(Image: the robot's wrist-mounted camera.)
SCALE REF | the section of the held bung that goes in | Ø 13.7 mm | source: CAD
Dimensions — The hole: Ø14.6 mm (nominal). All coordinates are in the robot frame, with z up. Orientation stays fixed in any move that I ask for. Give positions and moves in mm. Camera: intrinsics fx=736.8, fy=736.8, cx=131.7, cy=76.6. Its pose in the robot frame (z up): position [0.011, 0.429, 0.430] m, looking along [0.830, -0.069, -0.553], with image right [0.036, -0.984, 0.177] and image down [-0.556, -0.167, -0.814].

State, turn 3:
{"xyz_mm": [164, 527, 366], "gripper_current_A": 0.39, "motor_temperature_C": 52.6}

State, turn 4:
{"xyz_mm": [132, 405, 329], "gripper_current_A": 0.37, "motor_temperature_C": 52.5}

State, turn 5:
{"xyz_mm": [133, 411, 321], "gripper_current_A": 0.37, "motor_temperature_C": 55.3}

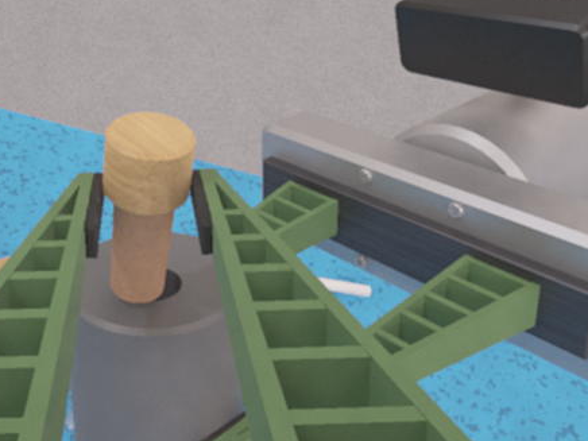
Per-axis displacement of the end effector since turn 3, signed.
[-31, -116, -45]

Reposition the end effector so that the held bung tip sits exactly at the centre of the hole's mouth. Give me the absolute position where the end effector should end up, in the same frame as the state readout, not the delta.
[136, 407, 318]

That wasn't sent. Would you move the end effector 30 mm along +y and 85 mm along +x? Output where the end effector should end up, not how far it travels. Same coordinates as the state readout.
[218, 441, 321]
